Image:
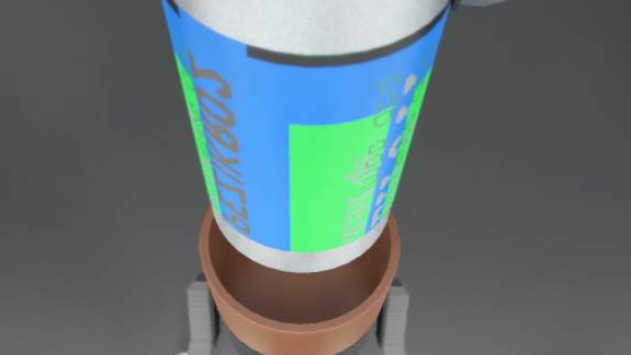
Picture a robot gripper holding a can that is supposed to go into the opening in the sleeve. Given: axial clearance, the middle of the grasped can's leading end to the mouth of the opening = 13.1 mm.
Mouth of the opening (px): (301, 238)
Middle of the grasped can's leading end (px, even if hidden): (301, 199)
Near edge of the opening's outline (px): (298, 324)
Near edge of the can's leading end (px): (300, 268)
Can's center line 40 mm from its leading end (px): (305, 41)
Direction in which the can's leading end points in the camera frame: [-0.07, 0.43, 0.90]
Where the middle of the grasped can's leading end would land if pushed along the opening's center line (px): (301, 229)
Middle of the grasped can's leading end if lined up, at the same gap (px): (301, 208)
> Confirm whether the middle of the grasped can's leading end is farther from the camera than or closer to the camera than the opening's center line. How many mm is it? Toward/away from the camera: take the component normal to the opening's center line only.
Farther, 2.4 mm
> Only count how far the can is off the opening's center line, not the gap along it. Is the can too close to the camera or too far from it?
Too far
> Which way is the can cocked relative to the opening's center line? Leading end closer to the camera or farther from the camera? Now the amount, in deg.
Closer, 2 degrees
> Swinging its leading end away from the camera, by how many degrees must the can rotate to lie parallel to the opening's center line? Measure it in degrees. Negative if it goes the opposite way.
2
